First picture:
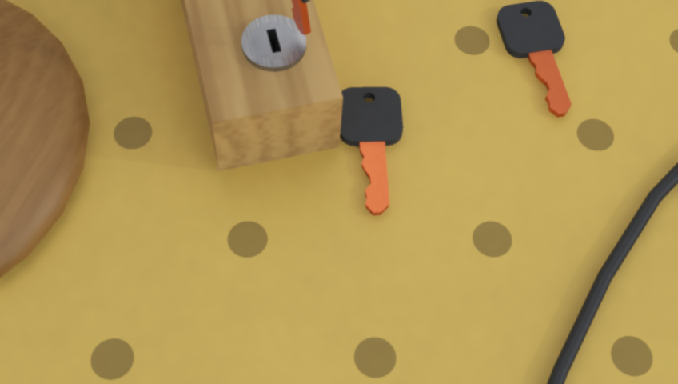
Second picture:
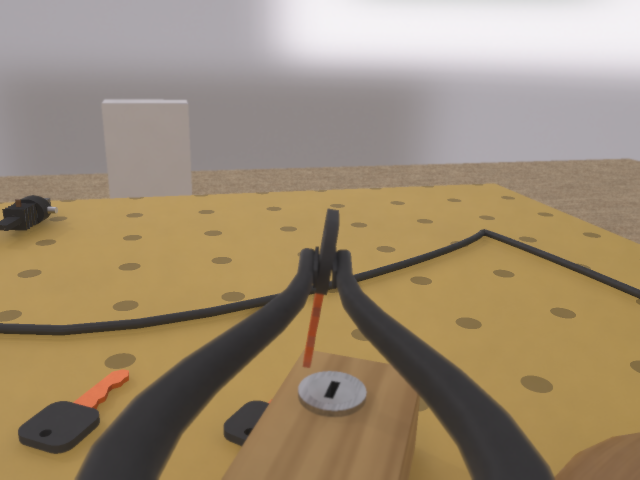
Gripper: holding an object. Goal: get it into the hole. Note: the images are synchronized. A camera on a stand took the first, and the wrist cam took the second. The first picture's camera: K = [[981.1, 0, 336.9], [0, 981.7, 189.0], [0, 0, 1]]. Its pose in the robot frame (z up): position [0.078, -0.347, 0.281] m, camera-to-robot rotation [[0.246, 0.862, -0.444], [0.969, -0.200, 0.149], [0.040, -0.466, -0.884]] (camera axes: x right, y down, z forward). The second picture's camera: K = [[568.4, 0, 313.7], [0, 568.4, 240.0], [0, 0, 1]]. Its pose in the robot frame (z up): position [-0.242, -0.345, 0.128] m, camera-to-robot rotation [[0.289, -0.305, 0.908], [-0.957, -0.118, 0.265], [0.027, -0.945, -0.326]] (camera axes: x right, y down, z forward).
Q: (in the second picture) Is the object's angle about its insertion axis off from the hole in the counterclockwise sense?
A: Yes.
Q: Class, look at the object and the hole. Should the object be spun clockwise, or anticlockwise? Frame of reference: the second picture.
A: clockwise
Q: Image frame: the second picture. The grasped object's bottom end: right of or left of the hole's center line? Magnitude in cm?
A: left, 0.79 cm
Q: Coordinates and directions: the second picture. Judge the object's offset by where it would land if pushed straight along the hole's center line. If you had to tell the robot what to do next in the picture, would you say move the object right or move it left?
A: I'd say move it right.
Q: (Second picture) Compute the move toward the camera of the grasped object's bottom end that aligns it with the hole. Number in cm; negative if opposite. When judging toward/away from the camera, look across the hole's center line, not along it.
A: +0.37
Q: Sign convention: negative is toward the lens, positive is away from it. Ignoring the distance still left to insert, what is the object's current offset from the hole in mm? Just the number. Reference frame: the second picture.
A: 3.7
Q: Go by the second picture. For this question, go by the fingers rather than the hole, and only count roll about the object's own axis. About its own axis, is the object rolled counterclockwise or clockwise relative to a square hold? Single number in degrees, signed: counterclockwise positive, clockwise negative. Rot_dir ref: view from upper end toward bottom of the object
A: 0
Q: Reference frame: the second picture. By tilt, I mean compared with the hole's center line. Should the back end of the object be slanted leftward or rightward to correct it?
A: It should be slanted leftward.
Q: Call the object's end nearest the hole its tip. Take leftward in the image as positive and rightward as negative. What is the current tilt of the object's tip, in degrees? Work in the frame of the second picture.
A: 8°
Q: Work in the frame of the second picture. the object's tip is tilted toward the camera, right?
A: yes
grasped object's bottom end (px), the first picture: (302, 28)
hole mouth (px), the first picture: (273, 40)
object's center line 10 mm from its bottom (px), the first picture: (299, 11)
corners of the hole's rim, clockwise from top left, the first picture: (266, 30), (275, 28), (281, 51), (272, 53)
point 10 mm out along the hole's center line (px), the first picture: (273, 20)
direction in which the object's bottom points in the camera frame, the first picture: [0.06, 0.38, 0.92]
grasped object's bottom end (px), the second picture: (306, 365)
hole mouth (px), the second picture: (332, 389)
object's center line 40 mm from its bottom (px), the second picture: (329, 239)
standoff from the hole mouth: 0.55 cm
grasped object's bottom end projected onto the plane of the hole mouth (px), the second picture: (306, 381)
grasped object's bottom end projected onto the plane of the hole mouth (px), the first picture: (302, 39)
